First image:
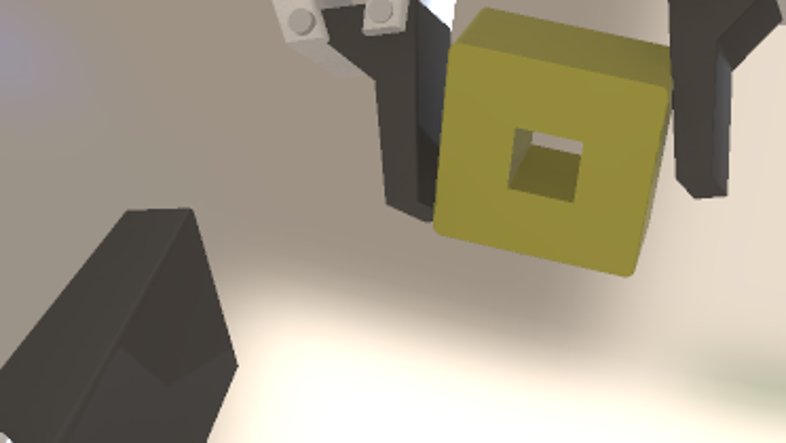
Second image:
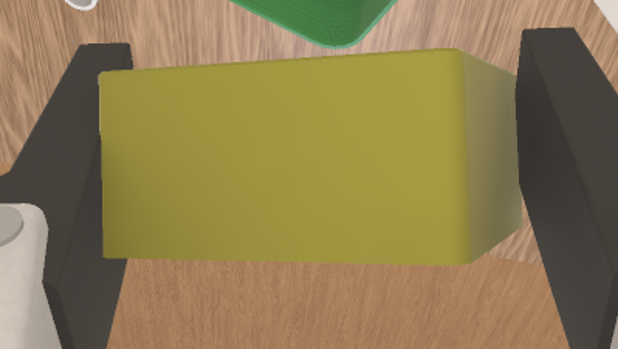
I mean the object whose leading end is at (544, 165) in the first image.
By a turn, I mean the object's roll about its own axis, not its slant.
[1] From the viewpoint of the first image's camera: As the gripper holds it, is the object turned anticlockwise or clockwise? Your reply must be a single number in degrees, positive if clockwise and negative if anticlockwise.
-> 20
